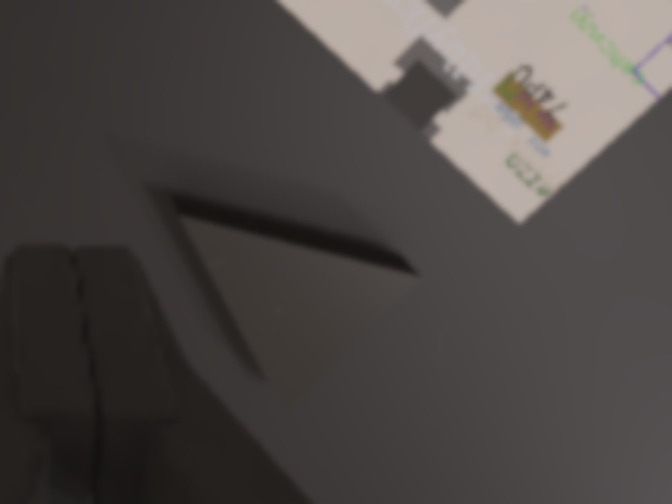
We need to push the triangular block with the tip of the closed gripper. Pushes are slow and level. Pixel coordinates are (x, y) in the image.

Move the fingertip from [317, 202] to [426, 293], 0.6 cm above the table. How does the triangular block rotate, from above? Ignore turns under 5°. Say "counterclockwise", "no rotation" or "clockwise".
clockwise
